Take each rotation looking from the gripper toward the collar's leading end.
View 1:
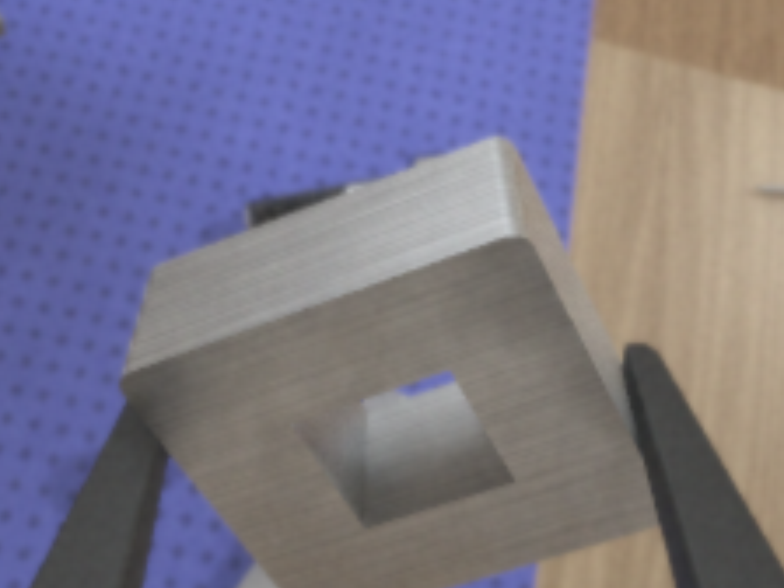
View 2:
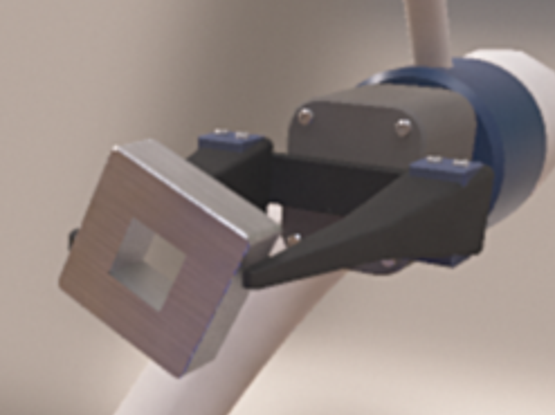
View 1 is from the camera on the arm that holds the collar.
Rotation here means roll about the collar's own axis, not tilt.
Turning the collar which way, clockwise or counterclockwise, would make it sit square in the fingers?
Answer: clockwise

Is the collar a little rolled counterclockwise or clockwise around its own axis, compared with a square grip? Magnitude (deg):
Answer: 24° counterclockwise
